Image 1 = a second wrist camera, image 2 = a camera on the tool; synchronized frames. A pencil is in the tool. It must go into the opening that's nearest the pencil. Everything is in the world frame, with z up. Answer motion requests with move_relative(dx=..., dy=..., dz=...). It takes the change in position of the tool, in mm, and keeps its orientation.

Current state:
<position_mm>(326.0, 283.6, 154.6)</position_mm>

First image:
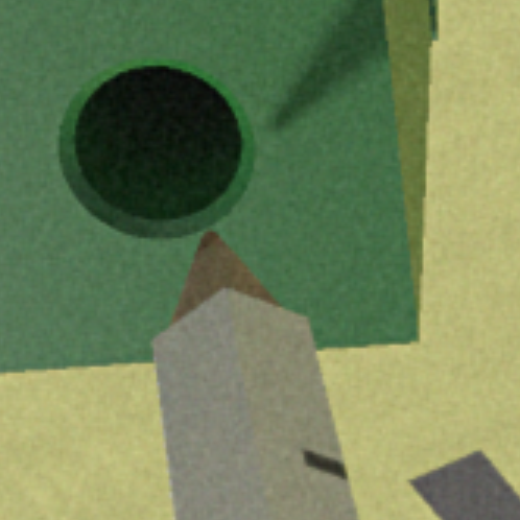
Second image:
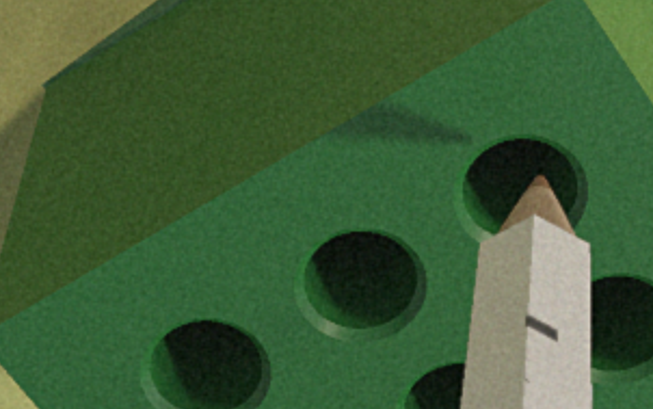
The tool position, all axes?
(326.0, 283.6, 154.6)

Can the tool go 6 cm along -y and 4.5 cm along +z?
move_relative(dx=0.0, dy=-60.0, dz=45.0)
